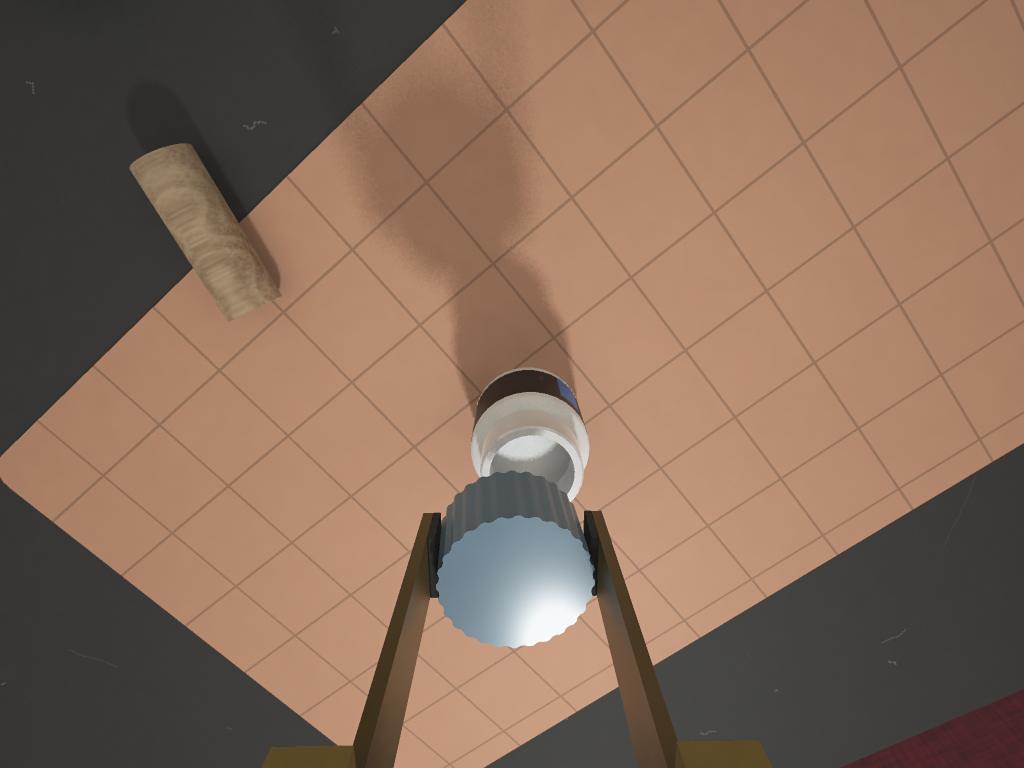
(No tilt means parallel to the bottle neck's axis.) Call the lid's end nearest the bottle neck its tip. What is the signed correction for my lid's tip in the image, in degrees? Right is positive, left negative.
3.5°

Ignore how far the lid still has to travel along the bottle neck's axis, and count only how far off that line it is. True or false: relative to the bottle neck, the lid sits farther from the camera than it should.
True

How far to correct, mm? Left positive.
-8 mm

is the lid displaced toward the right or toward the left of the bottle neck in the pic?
toward the left
